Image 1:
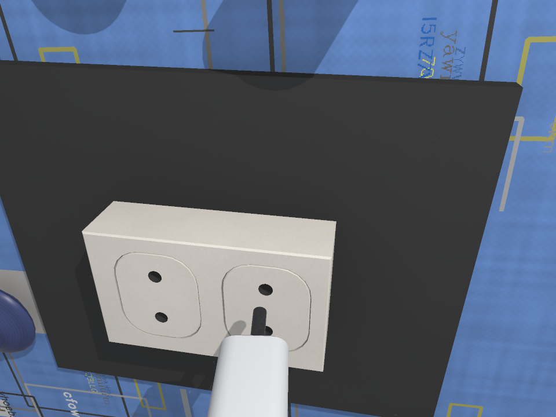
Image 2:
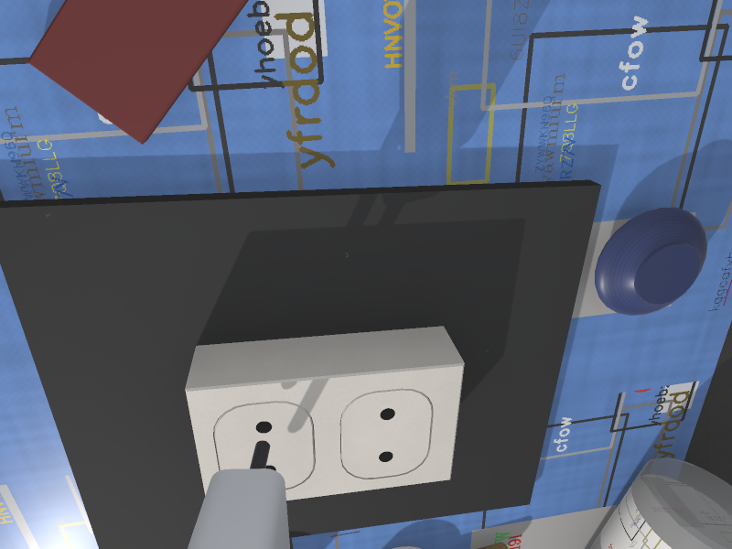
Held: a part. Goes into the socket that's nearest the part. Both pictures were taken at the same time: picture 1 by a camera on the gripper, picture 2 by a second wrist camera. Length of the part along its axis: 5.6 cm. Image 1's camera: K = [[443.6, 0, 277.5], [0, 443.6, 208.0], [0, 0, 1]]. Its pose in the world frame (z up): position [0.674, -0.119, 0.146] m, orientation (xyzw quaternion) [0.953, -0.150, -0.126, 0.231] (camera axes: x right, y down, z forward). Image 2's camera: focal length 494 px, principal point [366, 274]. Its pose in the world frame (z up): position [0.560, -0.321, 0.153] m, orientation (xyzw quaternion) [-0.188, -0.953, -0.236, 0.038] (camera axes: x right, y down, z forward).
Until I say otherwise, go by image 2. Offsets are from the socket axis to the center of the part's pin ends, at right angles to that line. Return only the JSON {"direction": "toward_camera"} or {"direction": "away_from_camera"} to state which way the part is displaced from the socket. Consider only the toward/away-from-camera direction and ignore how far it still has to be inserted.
{"direction": "toward_camera"}
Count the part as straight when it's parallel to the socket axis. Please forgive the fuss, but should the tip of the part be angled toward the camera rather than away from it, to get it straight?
Yes
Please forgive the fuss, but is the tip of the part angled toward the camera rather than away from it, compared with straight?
No
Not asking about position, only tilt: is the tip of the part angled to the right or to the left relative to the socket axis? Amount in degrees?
Right, 8 degrees
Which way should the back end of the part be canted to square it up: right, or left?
It should be canted right.
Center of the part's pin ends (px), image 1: [260, 331]
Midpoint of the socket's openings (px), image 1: [265, 311]
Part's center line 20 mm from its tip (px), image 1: [256, 382]
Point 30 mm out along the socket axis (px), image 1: [245, 380]
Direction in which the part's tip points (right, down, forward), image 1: [0.03, -0.53, 0.85]
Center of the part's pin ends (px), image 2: [265, 469]
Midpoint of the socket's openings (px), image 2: [266, 449]
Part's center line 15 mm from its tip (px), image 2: [256, 509]
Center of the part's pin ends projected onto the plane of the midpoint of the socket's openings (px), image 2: [266, 447]
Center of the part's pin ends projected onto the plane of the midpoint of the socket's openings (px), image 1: [265, 313]
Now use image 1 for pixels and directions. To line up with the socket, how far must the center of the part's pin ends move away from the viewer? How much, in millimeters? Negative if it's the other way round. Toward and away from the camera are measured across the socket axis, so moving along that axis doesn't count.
-0.9
